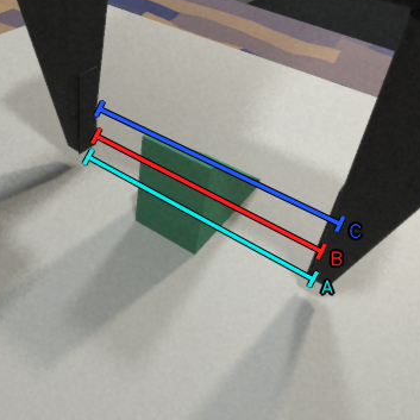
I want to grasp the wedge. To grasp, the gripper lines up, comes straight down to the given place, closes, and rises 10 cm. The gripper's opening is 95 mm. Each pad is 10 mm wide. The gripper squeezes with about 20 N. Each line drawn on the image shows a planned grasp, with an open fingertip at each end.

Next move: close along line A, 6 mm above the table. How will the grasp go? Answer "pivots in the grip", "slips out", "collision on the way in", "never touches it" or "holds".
holds
